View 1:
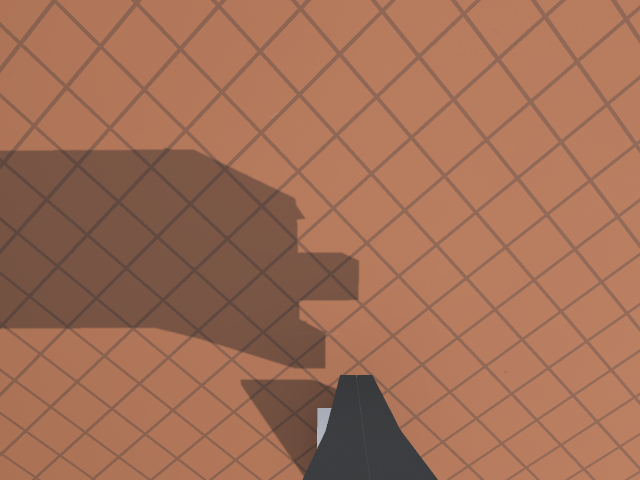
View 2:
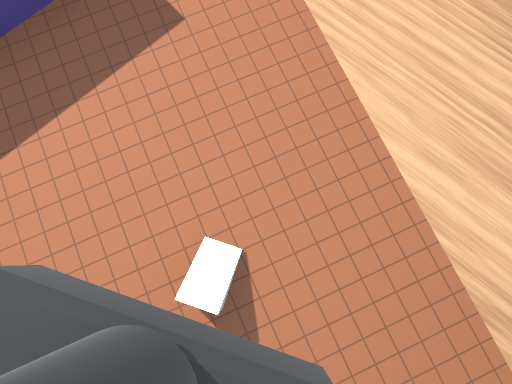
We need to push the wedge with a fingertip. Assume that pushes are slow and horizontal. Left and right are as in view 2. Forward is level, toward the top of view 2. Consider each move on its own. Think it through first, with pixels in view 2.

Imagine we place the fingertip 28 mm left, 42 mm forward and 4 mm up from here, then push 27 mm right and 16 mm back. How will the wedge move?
Center of mass: (209, 280)
Path: (140, 254) to (189, 283)
Looking along the push, its line passes 6 mm right of the center of mass.
Pushing on the right turns it counterclockwise.
Answer: It slides, and turns counterclockwise by about 15° (seen from above).

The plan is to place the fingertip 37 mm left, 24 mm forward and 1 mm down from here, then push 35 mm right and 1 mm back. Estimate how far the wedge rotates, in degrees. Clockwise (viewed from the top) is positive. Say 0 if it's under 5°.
Center of mass: (209, 280)
Path: (125, 287) to (187, 290)
Looking along the push, its line passes 6 mm right of the center of mass.
Pushing on the right turns it counterclockwise.
Answer: -9

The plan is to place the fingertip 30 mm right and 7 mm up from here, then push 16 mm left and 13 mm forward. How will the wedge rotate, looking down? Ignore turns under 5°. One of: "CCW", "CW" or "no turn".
Center of mass: (209, 280)
Path: (243, 336) to (214, 309)
Looking along the push, its line passes 8 mm left of the center of mass.
Pushing on the left turns it clockwise.
Answer: CW

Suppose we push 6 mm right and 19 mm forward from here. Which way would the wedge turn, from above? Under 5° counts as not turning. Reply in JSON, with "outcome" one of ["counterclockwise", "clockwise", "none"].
Center of mass: (209, 280)
Path: (189, 334) to (202, 297)
The line of the push goes through the center of mass.
That leaves almost no lever to turn it.
Answer: {"outcome": "none"}

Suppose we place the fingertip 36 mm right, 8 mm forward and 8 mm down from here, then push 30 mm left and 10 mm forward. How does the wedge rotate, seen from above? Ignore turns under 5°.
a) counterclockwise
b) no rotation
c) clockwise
Center of mass: (209, 280)
Path: (255, 315) to (203, 296)
Looking along the push, its line passes 10 mm left of the center of mass.
Pushing on the left turns it clockwise.
Answer: c
